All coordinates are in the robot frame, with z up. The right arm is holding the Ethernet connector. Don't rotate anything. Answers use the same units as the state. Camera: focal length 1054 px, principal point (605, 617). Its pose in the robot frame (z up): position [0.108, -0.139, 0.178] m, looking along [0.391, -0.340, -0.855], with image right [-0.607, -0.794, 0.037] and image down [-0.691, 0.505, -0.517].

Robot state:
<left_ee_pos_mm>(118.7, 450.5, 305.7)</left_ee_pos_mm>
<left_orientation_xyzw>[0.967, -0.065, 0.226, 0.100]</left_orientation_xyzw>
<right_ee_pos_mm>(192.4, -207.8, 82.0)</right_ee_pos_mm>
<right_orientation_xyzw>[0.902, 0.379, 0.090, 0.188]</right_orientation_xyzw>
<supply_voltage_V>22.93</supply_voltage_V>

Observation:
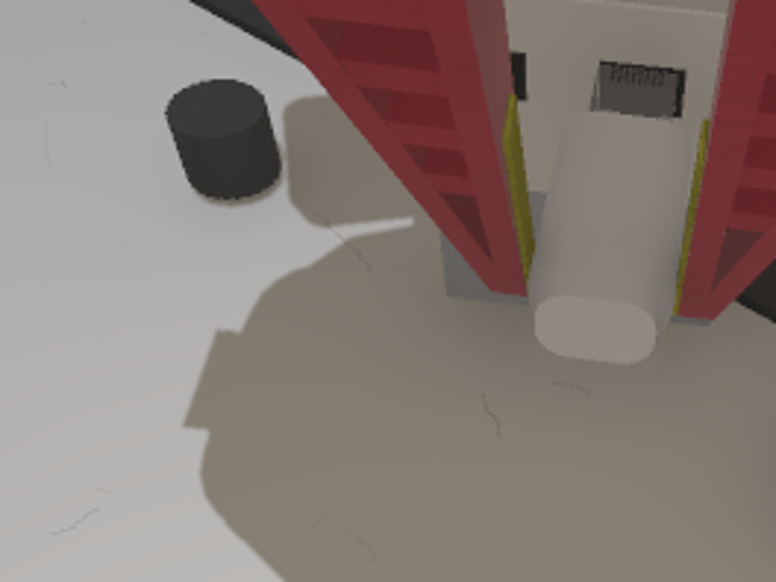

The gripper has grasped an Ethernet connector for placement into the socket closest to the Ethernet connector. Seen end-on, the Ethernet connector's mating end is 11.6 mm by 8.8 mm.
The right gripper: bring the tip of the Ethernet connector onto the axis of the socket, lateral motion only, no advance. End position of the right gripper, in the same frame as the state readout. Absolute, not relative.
(191.9, -208.3, 81.9)

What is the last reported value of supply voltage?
22.93 V
